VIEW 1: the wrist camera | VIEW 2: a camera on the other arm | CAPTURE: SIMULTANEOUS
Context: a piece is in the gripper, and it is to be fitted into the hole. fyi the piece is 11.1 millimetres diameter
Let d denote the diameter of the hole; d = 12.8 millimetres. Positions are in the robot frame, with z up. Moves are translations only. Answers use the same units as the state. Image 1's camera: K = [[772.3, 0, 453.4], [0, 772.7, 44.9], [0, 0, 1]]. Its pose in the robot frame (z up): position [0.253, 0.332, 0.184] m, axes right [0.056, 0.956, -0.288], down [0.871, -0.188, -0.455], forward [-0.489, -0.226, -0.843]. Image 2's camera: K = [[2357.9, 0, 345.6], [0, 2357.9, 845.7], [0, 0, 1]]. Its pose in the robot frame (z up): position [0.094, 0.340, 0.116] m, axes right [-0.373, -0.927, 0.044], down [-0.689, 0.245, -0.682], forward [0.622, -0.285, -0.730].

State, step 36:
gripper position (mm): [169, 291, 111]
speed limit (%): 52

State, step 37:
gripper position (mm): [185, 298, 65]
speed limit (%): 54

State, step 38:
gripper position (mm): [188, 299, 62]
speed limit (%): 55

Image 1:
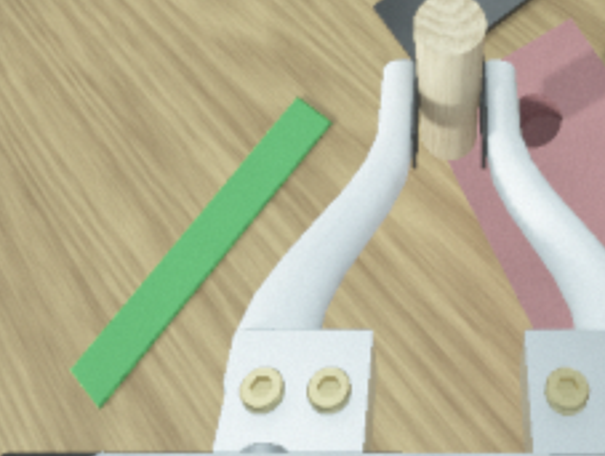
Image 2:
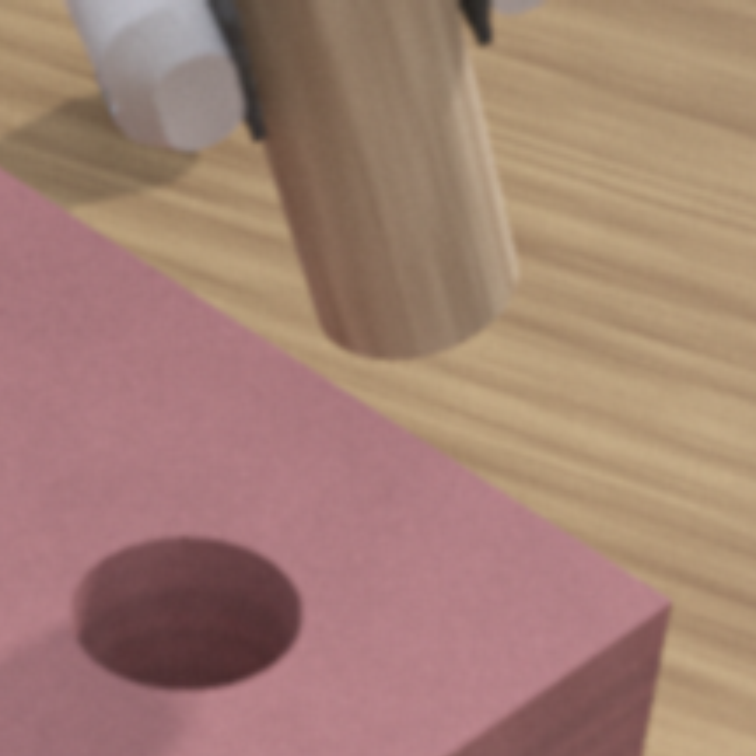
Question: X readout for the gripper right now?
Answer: 188 mm
